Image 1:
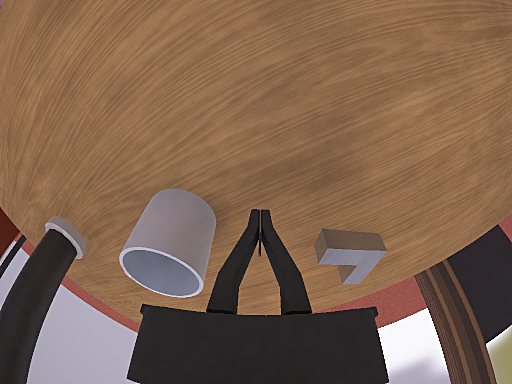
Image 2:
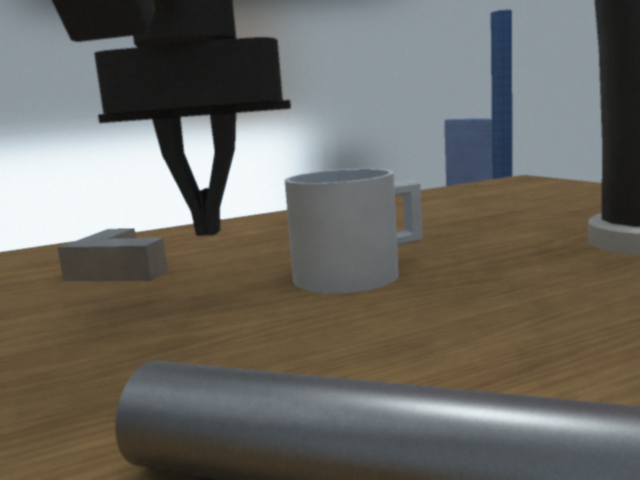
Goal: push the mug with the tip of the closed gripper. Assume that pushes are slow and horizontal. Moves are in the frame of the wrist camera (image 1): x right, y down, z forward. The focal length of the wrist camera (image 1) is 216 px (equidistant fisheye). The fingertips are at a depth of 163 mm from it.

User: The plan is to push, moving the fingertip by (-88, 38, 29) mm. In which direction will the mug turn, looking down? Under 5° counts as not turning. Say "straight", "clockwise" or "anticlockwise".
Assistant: straight

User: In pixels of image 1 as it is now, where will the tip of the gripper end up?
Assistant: (168, 250)

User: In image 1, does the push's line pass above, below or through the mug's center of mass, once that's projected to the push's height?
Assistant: Through it
